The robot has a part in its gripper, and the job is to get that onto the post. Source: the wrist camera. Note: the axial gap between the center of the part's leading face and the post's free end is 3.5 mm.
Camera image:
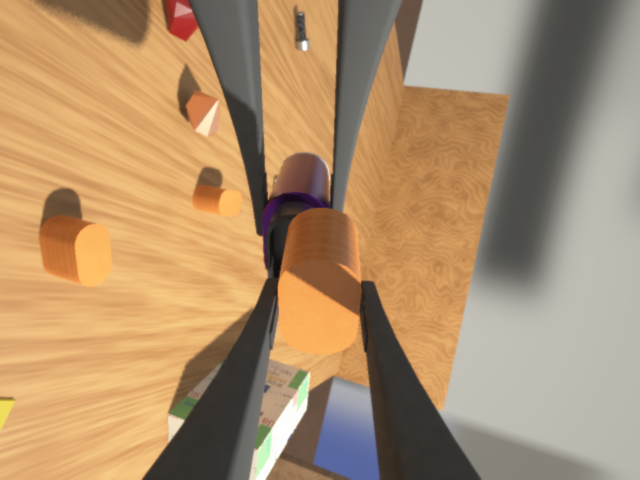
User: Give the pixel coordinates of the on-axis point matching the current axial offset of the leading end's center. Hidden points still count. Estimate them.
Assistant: (292, 263)
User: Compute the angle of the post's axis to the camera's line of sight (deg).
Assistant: 27 degrees
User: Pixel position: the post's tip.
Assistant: (293, 258)
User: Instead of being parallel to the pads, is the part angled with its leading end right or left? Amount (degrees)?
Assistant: Right, 1 degree
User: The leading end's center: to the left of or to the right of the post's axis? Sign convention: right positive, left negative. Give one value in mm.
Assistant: 9.3
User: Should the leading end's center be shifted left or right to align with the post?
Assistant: Left
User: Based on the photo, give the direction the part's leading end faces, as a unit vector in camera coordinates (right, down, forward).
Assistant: [0.03, -0.58, 0.82]
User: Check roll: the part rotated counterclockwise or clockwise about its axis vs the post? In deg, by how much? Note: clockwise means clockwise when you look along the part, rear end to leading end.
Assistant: 0 degrees
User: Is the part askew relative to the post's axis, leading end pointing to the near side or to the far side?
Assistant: Near side
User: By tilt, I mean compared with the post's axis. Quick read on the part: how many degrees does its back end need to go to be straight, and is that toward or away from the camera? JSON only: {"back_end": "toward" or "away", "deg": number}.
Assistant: {"back_end": "toward", "deg": 11}
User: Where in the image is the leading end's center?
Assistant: (321, 254)
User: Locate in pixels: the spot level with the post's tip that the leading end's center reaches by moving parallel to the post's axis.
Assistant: (322, 250)
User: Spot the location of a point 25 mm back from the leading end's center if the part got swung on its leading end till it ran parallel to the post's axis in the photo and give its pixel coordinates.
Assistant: (321, 295)
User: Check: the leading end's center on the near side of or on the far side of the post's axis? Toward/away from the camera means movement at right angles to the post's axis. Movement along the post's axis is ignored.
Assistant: Near side
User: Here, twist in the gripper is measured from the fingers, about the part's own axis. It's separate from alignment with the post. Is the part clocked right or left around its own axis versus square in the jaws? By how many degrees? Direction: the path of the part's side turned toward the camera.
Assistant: 0 degrees
